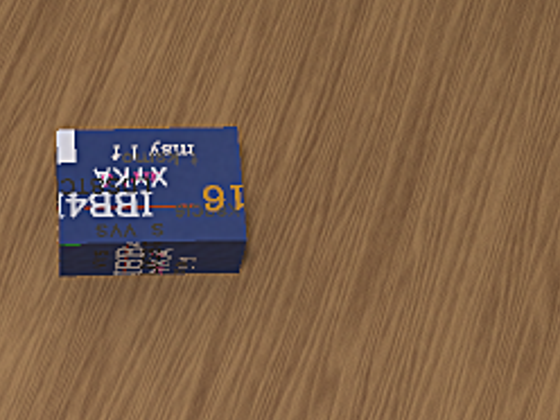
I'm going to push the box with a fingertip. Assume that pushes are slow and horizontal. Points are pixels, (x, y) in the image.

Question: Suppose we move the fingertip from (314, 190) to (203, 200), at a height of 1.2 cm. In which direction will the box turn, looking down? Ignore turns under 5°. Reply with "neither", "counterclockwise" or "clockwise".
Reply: neither
